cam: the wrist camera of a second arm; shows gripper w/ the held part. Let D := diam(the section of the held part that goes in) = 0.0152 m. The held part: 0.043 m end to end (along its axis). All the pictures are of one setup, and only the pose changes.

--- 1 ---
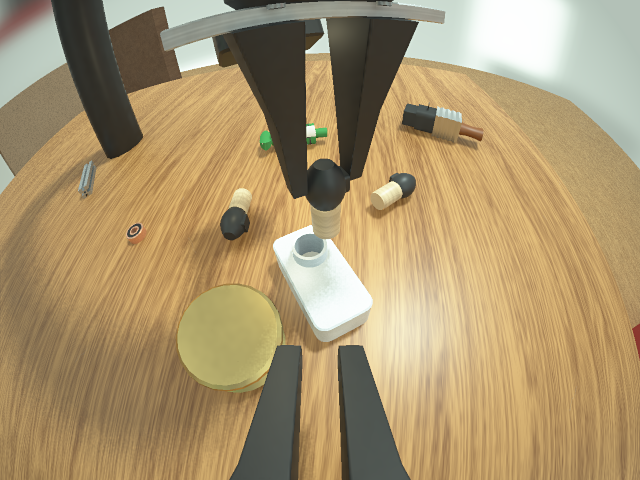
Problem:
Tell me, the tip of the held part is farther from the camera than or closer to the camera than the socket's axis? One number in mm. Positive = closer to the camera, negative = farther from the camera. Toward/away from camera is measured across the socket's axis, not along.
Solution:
-3
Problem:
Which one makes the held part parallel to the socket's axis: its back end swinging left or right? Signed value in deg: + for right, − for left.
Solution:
0
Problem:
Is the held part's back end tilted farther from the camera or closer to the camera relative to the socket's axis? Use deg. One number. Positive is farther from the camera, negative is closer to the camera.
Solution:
0
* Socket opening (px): (309, 245)
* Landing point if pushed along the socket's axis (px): (326, 239)
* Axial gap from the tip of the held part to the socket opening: 9 mm

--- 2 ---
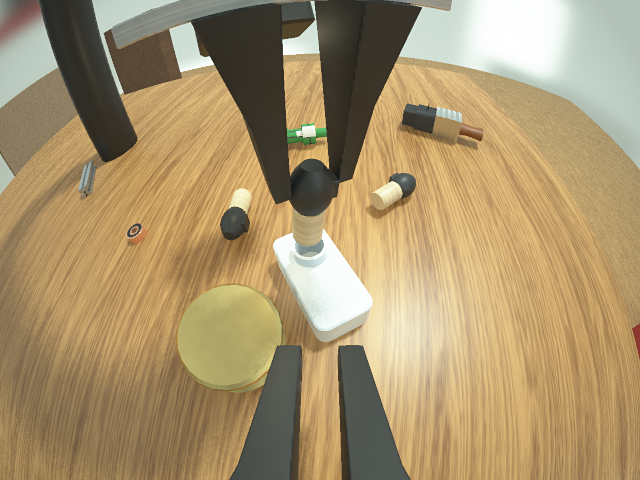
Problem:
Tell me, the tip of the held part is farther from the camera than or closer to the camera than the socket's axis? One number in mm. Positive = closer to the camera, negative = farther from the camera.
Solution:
5
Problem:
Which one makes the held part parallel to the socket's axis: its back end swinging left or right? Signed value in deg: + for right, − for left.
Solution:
-7
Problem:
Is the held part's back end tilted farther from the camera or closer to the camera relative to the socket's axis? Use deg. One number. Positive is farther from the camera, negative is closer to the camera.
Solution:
-1
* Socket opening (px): (309, 245)
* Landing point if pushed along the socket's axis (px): (309, 252)
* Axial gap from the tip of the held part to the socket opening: 16 mm
